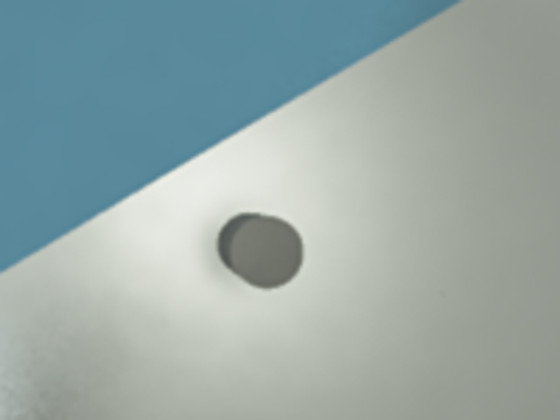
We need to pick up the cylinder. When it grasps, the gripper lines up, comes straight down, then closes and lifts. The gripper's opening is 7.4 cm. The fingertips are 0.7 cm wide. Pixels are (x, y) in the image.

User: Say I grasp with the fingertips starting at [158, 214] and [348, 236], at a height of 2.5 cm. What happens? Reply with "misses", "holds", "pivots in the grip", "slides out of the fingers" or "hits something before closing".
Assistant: holds
